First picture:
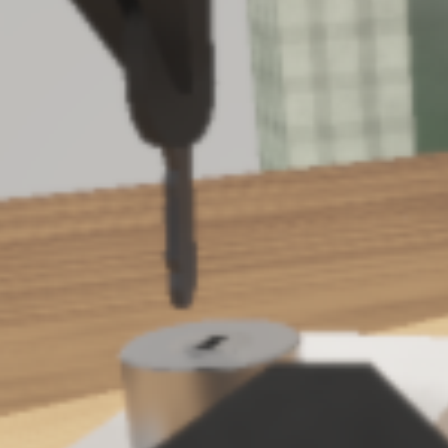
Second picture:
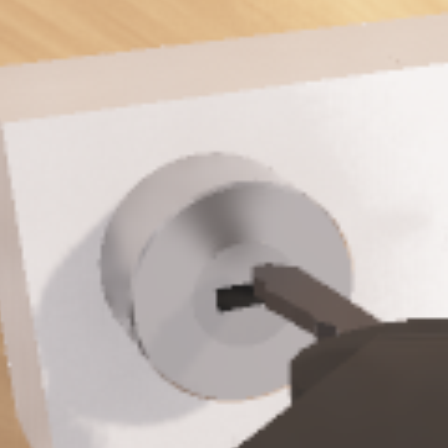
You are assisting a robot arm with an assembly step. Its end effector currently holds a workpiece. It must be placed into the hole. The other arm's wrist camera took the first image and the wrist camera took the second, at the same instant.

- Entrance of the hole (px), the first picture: (210, 342)
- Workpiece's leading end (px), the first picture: (181, 307)
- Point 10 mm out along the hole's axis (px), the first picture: (204, 274)
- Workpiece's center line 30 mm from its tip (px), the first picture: (172, 92)
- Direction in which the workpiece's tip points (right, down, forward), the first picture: [0.02, 0.98, 0.19]
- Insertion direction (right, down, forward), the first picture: [0.06, 0.96, 0.28]
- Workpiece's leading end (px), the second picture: (259, 274)
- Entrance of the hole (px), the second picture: (246, 295)
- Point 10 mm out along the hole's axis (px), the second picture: (277, 324)
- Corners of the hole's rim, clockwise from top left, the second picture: (215, 289), (275, 277), (277, 301), (217, 312)
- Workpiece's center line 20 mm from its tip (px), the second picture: (348, 334)
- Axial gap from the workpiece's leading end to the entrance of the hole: 5 mm
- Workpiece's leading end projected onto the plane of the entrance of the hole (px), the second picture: (244, 260)
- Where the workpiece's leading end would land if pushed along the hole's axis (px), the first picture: (185, 341)
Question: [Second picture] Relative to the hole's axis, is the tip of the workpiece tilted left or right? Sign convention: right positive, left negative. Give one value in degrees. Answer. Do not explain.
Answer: -6
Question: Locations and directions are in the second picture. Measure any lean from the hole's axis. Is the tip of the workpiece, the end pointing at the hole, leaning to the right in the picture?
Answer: No
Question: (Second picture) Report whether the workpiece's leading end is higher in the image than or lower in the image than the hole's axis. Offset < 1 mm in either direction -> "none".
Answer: Higher
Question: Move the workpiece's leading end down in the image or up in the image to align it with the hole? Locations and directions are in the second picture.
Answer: Down
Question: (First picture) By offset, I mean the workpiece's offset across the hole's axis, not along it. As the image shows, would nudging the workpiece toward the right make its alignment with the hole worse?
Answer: No
